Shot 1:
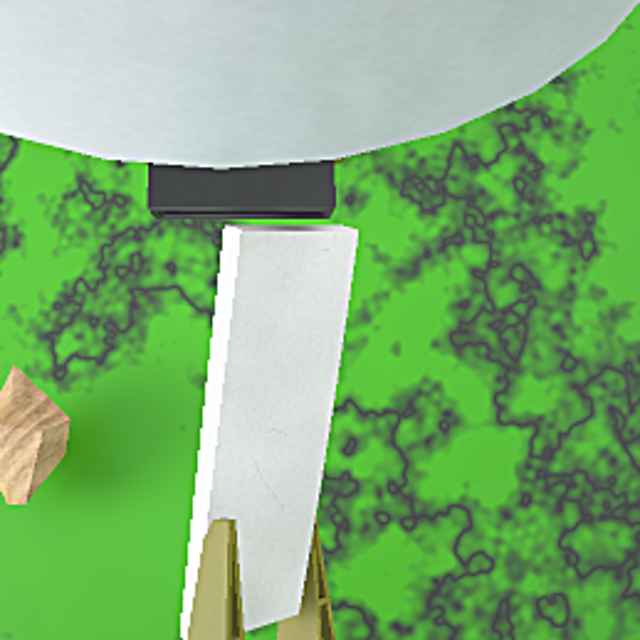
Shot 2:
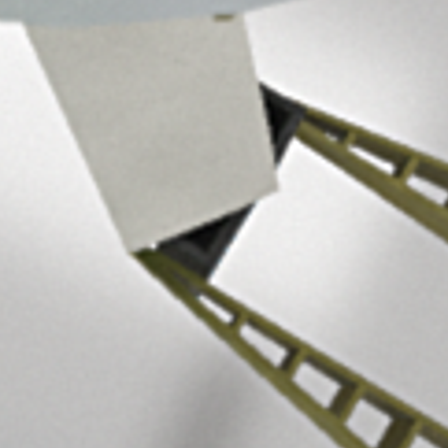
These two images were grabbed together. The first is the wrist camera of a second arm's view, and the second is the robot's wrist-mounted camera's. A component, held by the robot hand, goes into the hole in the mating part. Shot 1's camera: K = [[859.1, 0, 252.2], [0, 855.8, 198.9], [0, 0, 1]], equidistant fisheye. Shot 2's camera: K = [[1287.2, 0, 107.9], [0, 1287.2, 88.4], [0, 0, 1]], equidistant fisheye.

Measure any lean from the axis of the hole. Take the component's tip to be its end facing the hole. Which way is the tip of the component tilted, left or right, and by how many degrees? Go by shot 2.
Right, 12 degrees
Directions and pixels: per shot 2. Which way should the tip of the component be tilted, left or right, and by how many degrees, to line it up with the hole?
Left, 12 degrees
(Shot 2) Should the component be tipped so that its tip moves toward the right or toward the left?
Its tip should move toward the left.
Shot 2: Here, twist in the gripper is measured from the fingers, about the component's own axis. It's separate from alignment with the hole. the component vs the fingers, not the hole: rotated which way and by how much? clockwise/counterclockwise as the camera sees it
counterclockwise, 19°
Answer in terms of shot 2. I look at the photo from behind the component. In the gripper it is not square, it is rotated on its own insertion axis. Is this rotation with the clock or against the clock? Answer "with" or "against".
against
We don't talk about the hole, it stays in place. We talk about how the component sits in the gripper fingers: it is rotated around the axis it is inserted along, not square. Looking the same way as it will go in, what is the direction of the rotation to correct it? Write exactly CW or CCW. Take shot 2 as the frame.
CW
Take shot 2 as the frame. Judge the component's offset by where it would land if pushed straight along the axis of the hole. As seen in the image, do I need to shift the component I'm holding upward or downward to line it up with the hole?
upward
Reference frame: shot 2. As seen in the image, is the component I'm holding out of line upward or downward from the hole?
downward
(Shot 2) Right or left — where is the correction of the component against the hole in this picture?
Right
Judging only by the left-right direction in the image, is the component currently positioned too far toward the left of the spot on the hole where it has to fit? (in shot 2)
Yes
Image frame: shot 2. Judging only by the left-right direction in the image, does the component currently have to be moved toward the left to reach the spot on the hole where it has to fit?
No
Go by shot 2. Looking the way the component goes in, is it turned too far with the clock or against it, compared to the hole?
With it
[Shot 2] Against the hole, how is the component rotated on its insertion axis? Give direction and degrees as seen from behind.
Clockwise 37°
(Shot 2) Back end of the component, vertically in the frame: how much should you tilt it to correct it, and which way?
15°, down
